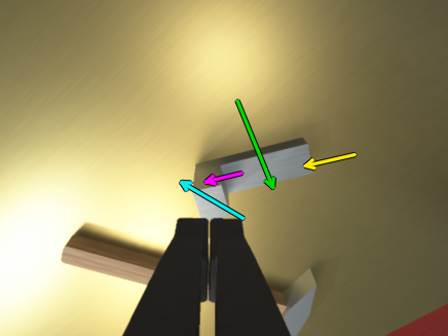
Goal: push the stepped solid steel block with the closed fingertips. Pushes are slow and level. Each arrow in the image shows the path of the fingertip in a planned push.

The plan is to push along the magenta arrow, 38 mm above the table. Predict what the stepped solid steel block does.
It slides, and turns counterclockwise by about 10° (seen from above).
